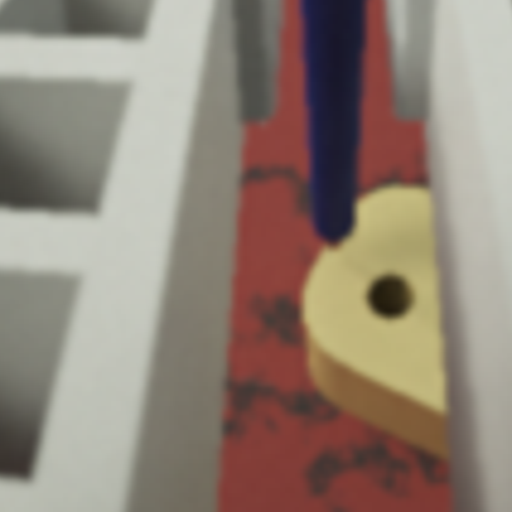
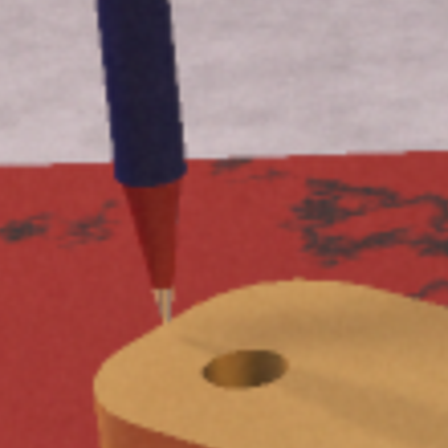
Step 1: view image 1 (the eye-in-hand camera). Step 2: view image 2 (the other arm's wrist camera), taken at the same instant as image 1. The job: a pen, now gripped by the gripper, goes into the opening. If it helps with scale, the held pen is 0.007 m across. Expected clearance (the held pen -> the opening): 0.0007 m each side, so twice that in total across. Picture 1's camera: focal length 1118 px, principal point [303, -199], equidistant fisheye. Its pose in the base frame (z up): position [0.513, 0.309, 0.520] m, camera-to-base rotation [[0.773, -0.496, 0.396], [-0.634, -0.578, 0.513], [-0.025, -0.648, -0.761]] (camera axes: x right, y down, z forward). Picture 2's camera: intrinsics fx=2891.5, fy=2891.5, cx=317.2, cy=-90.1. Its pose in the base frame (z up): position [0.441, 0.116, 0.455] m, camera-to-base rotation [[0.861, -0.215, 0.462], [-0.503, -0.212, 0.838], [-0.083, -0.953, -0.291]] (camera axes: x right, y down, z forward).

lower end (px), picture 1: [334, 252]
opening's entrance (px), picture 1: [390, 296]
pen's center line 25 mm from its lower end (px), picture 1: [334, 202]
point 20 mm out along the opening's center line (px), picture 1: [396, 263]
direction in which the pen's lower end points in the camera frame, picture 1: [0.02, 0.65, 0.76]
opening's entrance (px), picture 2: [245, 368]
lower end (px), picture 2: [166, 322]
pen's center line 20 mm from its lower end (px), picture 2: [146, 132]
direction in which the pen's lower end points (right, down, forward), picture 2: [0.08, 0.95, 0.29]
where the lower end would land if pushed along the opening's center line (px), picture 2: [167, 333]
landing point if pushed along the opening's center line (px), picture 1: [334, 254]
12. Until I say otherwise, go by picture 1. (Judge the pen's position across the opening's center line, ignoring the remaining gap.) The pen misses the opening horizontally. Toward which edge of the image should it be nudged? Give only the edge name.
right
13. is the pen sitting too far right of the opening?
no
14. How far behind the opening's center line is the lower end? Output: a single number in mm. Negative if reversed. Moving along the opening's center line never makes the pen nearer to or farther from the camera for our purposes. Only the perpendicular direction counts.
7
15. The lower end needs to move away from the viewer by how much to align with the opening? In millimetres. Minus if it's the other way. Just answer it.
-7
